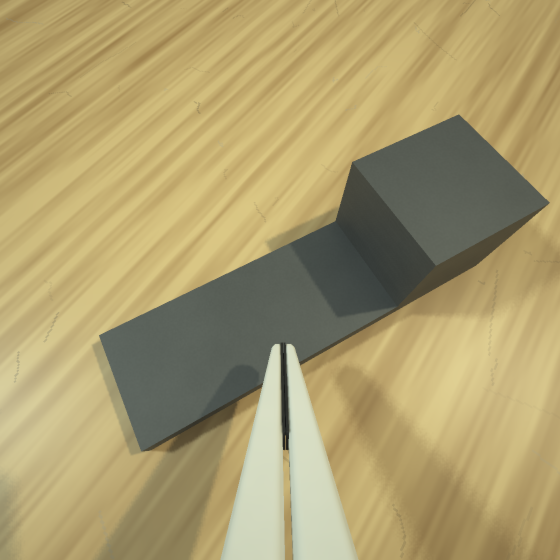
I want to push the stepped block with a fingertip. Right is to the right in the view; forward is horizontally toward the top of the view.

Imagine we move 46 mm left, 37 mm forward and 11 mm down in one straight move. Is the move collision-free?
Yes.

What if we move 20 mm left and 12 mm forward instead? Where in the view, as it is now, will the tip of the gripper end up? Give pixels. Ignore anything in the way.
[222, 313]

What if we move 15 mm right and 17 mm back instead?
[335, 408]

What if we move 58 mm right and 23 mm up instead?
[511, 331]

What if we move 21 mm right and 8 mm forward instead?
[349, 326]
